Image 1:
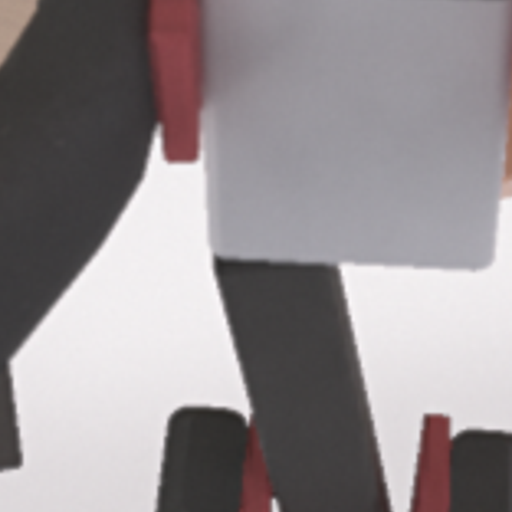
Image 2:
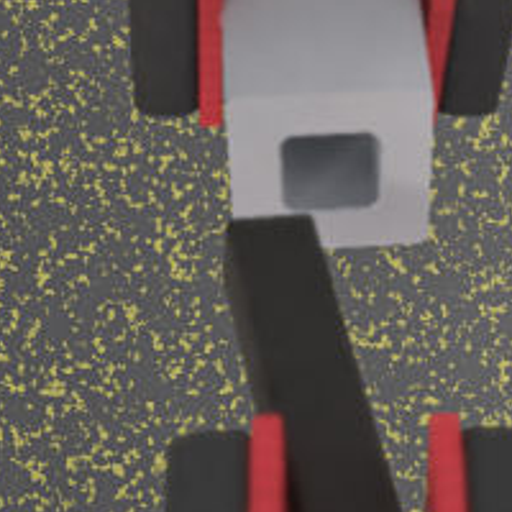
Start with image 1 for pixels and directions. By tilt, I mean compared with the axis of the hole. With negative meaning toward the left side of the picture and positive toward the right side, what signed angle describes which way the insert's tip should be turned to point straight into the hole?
+9°
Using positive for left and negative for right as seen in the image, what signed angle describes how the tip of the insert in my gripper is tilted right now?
9°
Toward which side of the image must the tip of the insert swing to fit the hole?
Right
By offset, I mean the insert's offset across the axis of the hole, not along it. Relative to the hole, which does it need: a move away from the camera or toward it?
toward
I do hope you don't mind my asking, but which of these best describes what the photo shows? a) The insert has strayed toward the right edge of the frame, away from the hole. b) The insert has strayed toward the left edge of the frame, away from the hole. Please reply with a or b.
b
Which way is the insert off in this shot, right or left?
It's off to the left.
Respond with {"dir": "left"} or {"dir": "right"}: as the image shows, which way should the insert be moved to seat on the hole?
{"dir": "right"}
